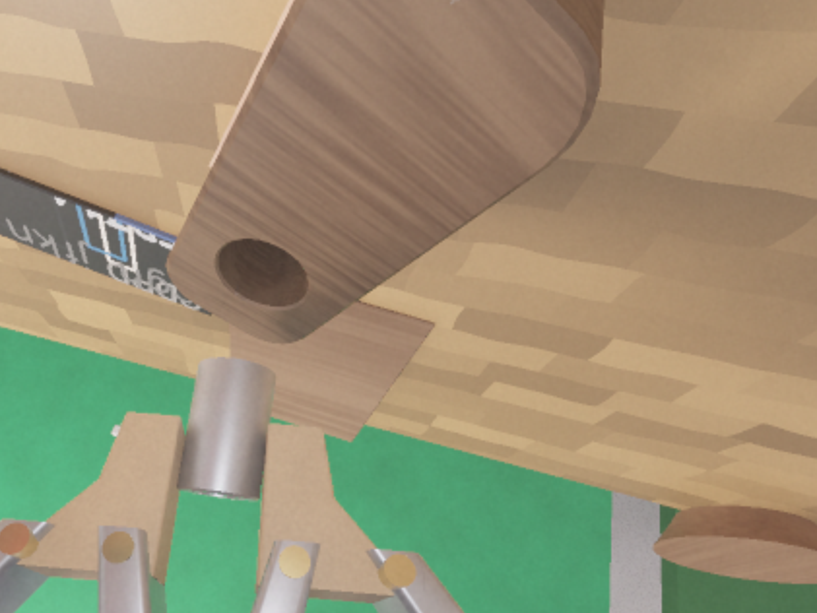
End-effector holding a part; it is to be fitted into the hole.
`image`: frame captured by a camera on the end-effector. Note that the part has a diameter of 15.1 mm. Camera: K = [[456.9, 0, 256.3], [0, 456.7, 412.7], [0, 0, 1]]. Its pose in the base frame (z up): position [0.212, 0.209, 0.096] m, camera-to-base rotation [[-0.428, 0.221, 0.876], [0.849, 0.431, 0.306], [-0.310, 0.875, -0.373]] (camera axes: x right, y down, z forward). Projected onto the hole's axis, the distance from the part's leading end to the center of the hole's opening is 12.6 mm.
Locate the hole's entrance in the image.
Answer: x=261, y=277

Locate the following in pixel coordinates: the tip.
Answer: x=237, y=371

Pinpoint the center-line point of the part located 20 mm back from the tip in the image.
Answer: x=221, y=475

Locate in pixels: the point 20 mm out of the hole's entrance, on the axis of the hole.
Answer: x=223, y=373

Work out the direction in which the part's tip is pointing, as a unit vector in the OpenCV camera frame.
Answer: [0.14, -0.96, 0.23]

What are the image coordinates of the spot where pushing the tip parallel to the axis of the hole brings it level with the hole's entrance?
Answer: x=257, y=319

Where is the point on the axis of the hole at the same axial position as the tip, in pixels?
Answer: x=238, y=335

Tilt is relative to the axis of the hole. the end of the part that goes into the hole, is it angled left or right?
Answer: left

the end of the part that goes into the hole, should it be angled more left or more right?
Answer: right

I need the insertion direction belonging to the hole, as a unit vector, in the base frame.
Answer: [0.00, 0.00, -1.00]

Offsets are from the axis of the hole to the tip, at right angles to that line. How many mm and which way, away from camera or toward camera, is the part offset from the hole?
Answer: 12.8 mm away from the camera.

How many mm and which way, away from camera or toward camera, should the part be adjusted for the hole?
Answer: 12.8 mm toward the camera.

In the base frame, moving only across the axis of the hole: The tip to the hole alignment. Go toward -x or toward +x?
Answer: -x

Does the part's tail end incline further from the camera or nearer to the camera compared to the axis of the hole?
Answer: further

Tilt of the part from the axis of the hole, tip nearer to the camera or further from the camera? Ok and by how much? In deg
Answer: nearer, 7°
